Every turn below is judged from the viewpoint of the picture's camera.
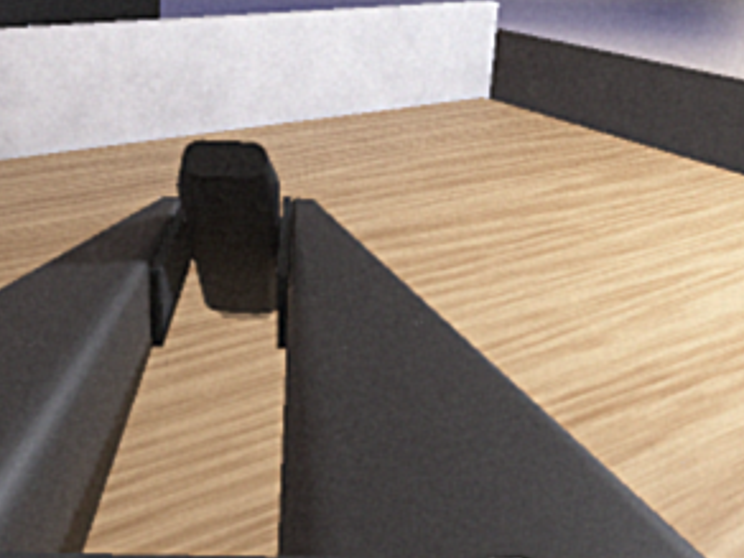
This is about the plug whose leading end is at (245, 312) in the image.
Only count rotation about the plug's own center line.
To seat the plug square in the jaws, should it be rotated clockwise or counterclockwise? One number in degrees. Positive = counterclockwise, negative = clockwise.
2
